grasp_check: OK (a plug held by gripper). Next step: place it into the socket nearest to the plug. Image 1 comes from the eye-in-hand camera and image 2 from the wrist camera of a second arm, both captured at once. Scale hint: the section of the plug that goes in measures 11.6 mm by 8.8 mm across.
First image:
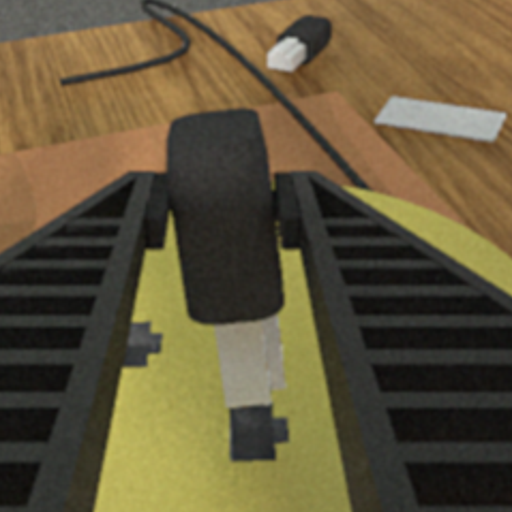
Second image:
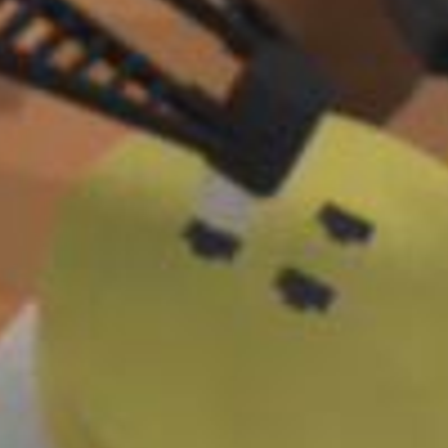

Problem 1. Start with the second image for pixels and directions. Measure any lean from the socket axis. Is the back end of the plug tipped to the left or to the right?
right

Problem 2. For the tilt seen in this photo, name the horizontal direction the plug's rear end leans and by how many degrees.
Right, 11°
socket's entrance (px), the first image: [251, 431]
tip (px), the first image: [248, 384]
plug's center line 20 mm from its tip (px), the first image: [232, 264]
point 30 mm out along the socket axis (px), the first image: [243, 276]
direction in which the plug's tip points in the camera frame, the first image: [0.13, 0.95, 0.30]
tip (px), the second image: [218, 208]
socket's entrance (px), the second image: [212, 238]
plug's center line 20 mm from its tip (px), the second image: [252, 146]
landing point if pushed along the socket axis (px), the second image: [212, 238]
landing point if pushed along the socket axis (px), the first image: [251, 430]
